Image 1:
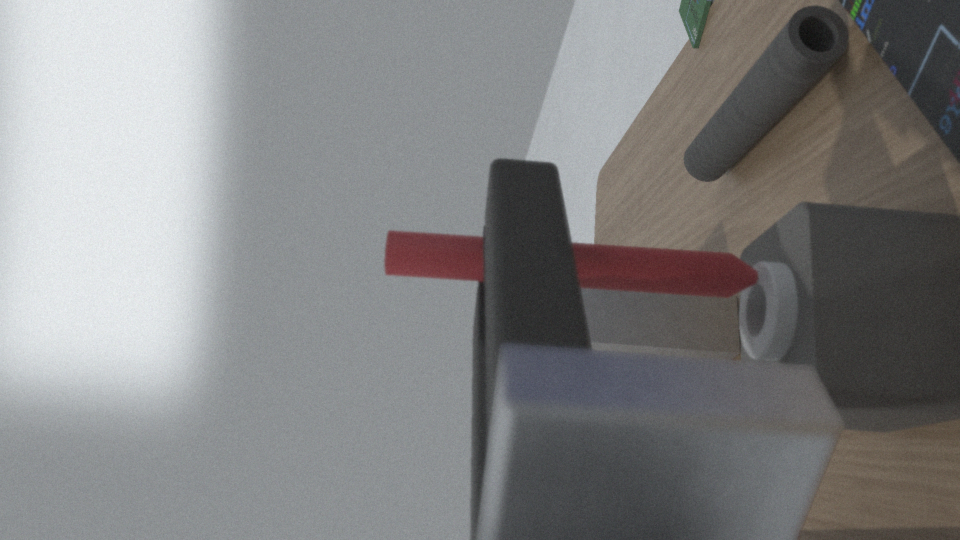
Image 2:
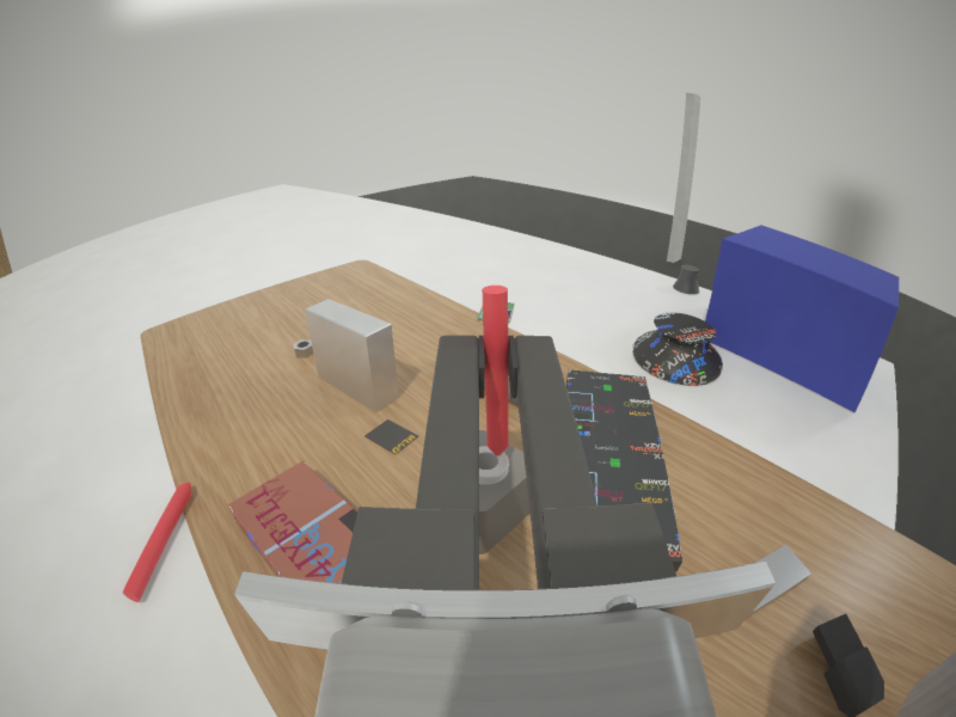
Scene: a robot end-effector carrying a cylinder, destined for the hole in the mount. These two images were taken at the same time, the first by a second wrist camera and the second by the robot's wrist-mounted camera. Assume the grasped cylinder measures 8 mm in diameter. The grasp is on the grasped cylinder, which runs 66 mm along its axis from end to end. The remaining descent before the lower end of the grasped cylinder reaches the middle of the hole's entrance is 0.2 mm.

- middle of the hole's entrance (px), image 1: (755, 310)
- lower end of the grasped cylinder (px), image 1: (756, 277)
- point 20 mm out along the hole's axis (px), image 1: (644, 301)
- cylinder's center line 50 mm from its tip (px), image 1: (475, 258)
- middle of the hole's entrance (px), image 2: (485, 460)
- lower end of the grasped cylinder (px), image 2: (497, 454)
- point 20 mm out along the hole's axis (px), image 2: (486, 419)
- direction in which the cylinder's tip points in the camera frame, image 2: [0.04, 0.88, 0.48]
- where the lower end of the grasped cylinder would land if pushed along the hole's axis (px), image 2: (497, 454)
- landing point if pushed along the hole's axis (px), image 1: (757, 277)

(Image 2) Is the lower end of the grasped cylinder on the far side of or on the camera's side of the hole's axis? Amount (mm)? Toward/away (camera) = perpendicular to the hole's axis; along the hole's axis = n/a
far side, 3.7 mm

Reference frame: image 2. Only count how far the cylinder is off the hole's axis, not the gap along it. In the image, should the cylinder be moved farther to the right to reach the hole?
No

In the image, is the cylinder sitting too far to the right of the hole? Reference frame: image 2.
Yes

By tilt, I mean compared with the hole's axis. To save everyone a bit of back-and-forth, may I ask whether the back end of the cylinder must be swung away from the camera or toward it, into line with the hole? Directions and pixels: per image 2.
Toward

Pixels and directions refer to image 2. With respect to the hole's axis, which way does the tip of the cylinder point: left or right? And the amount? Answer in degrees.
right, 2°

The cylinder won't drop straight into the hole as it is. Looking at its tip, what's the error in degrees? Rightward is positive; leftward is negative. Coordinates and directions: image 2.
+2°

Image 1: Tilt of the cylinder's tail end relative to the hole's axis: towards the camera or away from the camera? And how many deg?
away, 3°

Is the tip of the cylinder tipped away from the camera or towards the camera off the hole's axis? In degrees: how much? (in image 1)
towards, 3°
